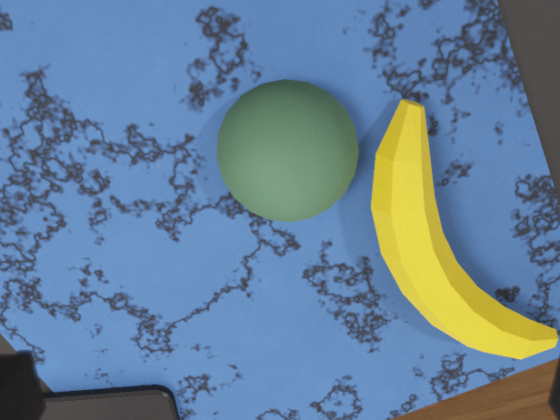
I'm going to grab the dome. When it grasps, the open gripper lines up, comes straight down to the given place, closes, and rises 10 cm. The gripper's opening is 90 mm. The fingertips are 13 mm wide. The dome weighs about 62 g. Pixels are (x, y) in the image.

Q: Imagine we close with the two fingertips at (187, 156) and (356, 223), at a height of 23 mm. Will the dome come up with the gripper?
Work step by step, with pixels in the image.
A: Way in: clear.
The fingers overlap it by 13 mm from their tips.
They meet a corner or a slope.
That's too steep for friction to hold.
Answer: No
